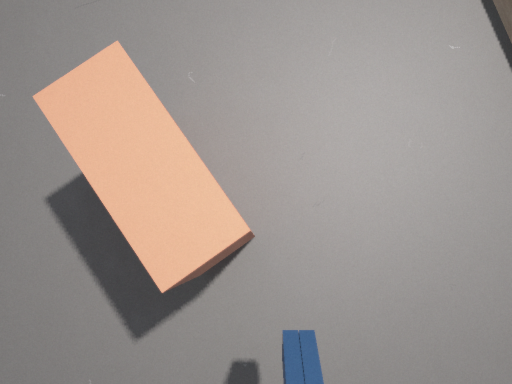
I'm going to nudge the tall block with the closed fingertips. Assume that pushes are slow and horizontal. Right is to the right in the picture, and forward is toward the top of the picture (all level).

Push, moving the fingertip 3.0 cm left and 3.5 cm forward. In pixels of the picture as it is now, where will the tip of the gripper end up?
(195, 221)

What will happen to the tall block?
It slides along with almost no turn.
